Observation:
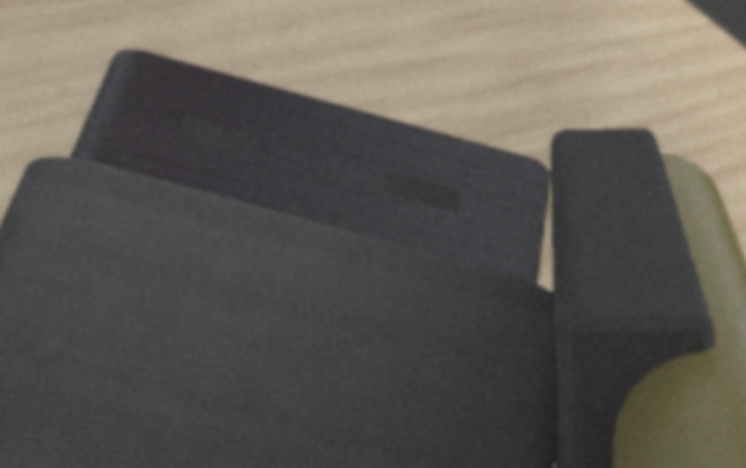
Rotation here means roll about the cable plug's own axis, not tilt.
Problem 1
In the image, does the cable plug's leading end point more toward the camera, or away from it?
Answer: Away
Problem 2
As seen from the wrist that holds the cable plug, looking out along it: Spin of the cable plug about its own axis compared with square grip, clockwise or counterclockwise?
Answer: Clockwise
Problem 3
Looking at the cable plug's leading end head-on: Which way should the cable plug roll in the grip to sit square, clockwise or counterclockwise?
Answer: Clockwise
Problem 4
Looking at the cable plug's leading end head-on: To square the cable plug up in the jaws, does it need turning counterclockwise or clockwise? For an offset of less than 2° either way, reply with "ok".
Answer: Clockwise
